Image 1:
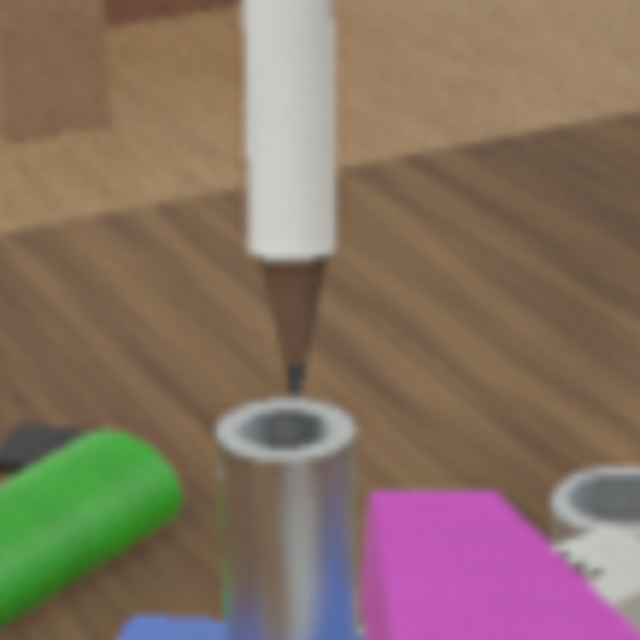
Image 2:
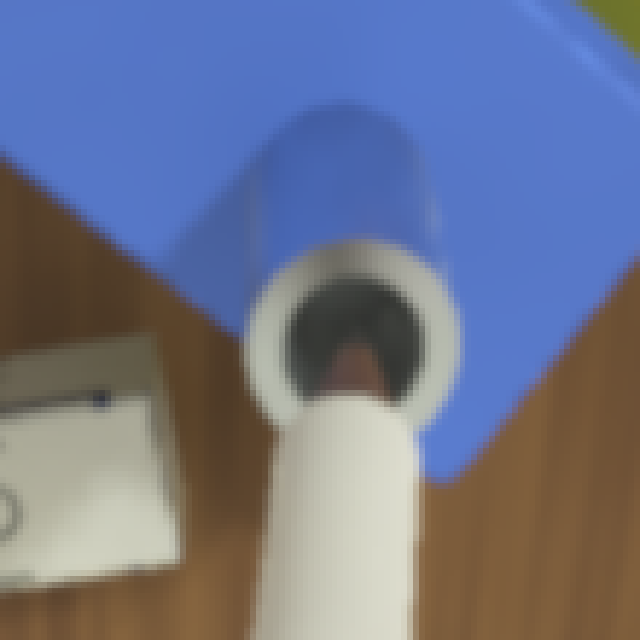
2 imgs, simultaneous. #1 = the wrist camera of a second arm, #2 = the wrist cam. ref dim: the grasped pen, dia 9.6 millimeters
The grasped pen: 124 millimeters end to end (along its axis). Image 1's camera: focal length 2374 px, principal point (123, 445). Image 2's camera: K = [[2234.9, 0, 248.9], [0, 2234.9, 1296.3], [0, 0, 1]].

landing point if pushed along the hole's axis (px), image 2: (355, 309)
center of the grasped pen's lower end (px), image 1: (295, 398)

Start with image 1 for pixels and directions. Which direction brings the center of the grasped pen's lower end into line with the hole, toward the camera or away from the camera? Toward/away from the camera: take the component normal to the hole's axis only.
away

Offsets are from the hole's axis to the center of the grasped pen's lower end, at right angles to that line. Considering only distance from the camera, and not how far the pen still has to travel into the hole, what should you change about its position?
Move it farther from the camera
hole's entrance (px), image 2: (353, 350)
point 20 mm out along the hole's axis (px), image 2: (363, 459)
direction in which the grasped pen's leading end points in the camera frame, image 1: [0.04, 0.95, 0.30]
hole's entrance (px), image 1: (285, 429)

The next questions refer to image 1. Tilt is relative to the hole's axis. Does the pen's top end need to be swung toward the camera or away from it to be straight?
The top end needs to be swung toward the camera.
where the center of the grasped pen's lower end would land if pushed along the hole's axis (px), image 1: (296, 439)
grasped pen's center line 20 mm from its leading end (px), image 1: (292, 225)
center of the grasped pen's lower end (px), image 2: (358, 334)

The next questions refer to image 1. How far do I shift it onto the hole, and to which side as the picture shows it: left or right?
1.3 mm to the left

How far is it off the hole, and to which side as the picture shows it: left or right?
1.3 mm to the right
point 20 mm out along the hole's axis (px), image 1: (280, 267)
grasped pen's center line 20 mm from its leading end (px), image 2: (345, 482)
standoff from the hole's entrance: 5.1 mm

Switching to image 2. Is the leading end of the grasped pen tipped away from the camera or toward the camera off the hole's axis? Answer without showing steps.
toward

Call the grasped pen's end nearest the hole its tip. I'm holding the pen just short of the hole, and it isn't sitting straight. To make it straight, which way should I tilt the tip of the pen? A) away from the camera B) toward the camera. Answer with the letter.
A
